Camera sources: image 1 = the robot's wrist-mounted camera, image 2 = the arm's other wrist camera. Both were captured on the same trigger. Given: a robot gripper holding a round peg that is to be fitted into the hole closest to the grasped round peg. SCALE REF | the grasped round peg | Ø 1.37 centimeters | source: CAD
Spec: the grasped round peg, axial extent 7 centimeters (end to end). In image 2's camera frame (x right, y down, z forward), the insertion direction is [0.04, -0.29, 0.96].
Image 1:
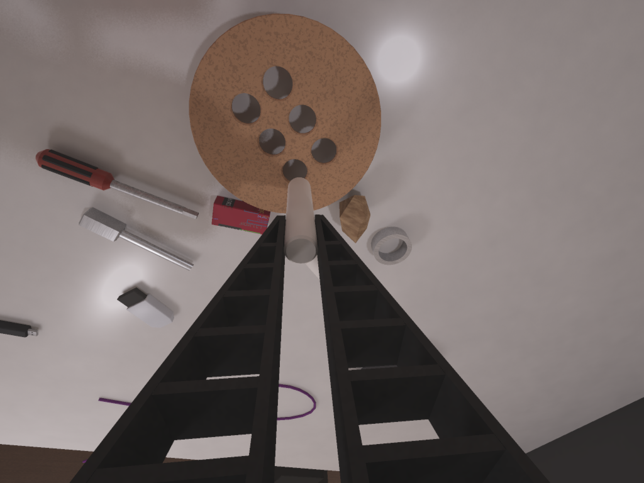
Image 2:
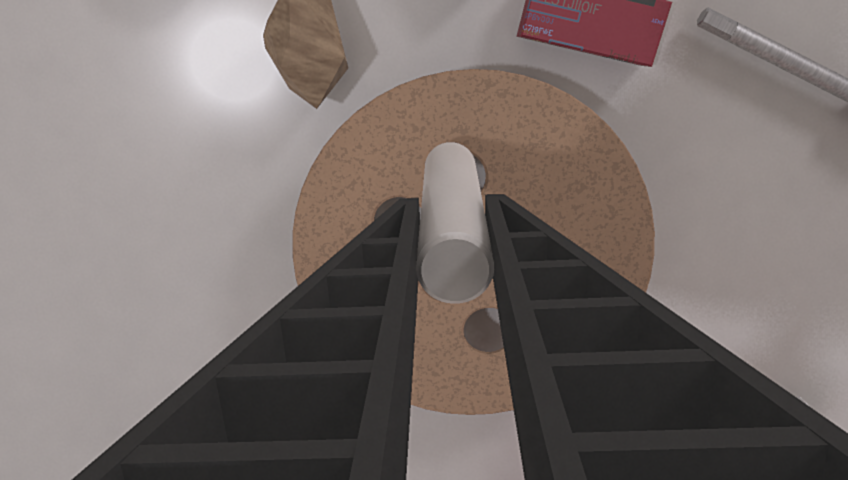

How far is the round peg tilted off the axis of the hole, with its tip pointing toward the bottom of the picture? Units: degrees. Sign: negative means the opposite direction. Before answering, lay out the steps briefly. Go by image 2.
Tip at (450, 166)
50 mm back along its center line: (453, 229)
If it were straight, that would be at (452, 211)
The difference has a component of 19.1 px toward the bottom of the picture
At about 4.81 px/mm, that's 19.1 / 4.81 = 4.0 mm
Its tail end leans asin(4.0 / 50) = 5° that way, so its tip points toward the top of the picture
Answer: -5
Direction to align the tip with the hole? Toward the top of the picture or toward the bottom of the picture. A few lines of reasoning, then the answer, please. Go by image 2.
Tip at (450, 166), hole at (458, 178)
Gap along the axis ≈ 11.1 mm
Pushed straight in, it lands at (449, 159)
Its miss has a component of 18.8 px toward the top of the picture
Scale that way ≈ 3.43 px/mm
Offset = 18.8 / 3.43 = 5.5 mm
Answer: Down
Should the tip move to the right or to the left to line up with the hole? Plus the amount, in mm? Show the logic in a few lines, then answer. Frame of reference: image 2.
Tip at (450, 166), hole at (458, 178)
Gap along the axis ≈ 11.1 mm
Pushed straight in, it lands at (449, 159)
Its miss has a component of 9.5 px to the left
Scale that way ≈ 3.47 px/mm
Offset = 9.5 / 3.47 = 2.7 mm
Answer: Right, 2.7 mm
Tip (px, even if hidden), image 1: (299, 187)
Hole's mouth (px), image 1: (295, 171)
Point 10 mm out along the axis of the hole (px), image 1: (295, 178)
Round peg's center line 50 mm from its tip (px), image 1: (300, 226)
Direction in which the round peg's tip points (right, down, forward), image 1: [-0.09, -0.51, 0.86]
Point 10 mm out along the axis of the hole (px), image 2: (459, 185)
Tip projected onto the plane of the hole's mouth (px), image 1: (299, 180)
